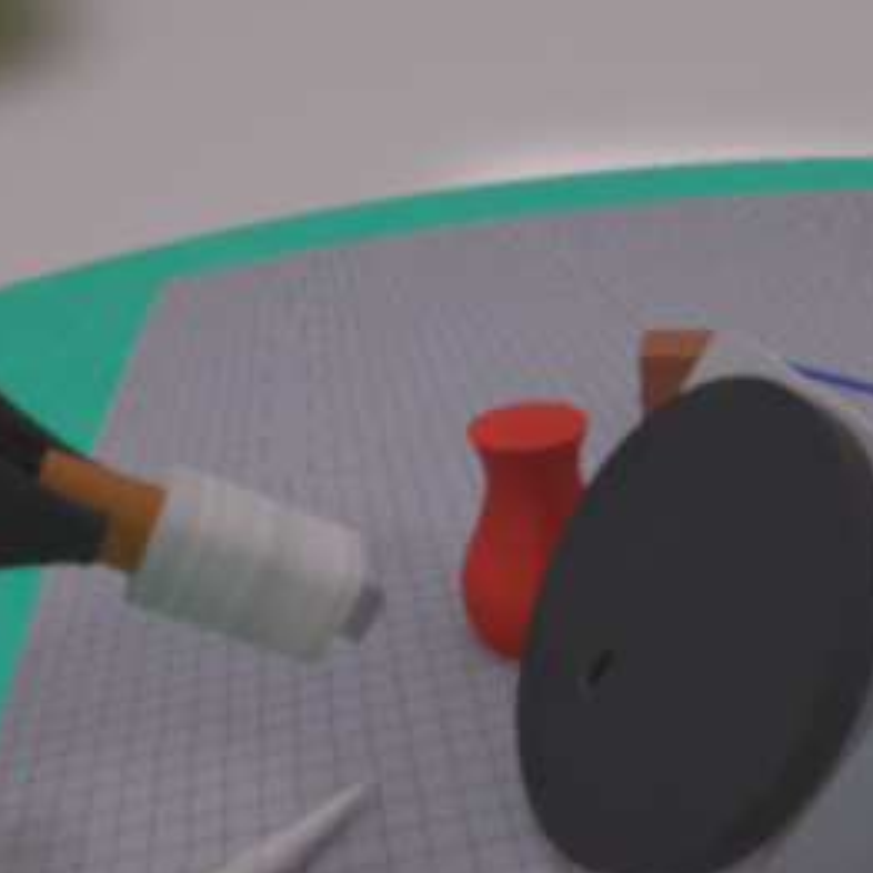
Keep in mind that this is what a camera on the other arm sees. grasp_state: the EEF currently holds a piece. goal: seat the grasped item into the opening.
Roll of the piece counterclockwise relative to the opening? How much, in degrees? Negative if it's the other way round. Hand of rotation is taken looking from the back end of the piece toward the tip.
-7
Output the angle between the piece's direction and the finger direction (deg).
4
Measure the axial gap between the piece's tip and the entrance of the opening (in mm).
62.5
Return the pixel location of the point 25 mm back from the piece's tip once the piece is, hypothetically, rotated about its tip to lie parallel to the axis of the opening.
[267, 580]
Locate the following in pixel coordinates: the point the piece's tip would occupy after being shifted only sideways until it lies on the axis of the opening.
[369, 596]
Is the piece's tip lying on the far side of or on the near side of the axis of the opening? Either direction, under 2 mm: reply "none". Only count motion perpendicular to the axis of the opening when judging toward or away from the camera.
Near side
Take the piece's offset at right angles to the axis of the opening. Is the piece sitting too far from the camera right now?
No
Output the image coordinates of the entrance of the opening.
[596, 669]
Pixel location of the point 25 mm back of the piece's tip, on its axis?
[269, 575]
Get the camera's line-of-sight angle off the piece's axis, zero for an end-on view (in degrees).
70
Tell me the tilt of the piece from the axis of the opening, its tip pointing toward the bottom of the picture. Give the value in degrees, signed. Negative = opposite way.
3
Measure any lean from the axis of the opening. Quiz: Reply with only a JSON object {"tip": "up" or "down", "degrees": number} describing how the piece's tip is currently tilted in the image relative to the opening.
{"tip": "down", "degrees": 3}
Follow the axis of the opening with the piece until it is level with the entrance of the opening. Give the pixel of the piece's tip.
[604, 685]
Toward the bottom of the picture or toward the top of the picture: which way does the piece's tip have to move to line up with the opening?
Up
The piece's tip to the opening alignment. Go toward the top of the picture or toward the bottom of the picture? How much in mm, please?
3.2 mm up
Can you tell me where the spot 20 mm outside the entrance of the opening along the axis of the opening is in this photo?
[529, 647]
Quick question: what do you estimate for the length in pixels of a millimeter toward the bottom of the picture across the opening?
4.0
